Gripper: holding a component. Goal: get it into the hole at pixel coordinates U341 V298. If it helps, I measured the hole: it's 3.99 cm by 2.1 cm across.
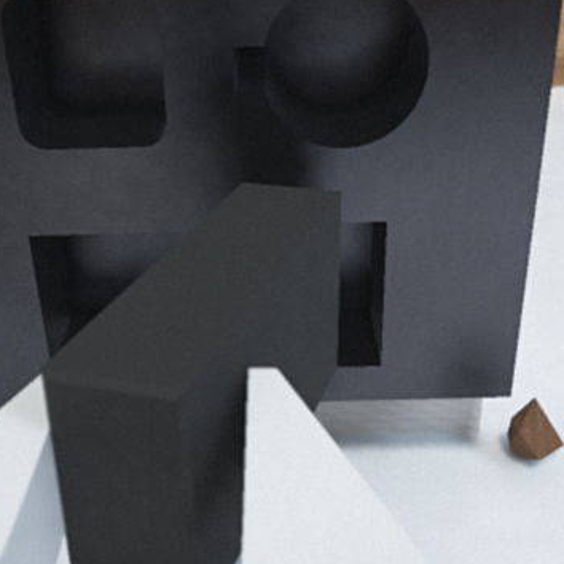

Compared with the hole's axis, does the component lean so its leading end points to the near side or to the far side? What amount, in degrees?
5 deg to the far side
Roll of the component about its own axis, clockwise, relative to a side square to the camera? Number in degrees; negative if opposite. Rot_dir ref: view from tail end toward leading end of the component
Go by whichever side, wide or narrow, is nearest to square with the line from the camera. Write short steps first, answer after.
Across its leading end, its midline runs from (250, 272) to (335, 282)
Square to the camera, that would run from (257, 251) to (327, 303)
So it's rolled about 33° counterclockwise
Final answer: -33
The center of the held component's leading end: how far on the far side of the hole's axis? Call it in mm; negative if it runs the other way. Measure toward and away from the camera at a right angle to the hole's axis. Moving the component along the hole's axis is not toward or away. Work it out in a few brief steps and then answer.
Leading end at (292, 277), hole at (341, 298)
Gap along the axis ≈ 30.9 mm
Pushed straight in, it lands at (289, 220)
Its miss has a component of 83.5 px to the near side
Scale that way ≈ 3.79 px/mm
Offset = 83.5 / 3.79 = 22.0 mm
Final answer: -22.0
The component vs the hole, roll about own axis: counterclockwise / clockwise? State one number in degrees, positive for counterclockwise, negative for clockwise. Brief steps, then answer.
Across its leading end, its midline runs from (250, 272) to (335, 282)
Matched to the hole, that would run from (250, 273) to (335, 281)
So it's rolled about 0°
Final answer: 0
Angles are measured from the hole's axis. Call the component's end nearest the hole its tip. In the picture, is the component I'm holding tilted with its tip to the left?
No
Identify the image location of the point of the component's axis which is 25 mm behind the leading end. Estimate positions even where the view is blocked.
(254, 329)
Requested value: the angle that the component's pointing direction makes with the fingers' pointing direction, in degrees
18
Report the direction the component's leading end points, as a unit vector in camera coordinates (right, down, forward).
[0.30, -0.47, 0.83]
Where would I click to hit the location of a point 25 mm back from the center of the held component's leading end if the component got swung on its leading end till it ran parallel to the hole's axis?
(295, 336)
